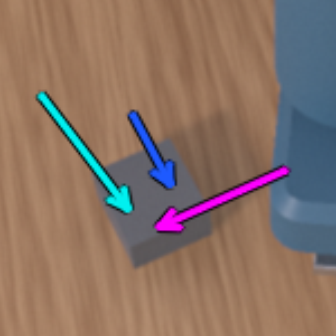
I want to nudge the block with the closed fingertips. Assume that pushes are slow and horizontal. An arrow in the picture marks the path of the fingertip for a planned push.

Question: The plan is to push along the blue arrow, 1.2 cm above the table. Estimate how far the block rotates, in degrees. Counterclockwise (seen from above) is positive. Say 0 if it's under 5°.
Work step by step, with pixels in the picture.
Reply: The push goes from (132, 114) to (170, 183).
In the picture, it goes mostly down.
The center of mass is at (152, 203).
The push's line passes right of the center of mass.
Pushing down, right of the center of mass, turns it clockwise.
Answer: -35
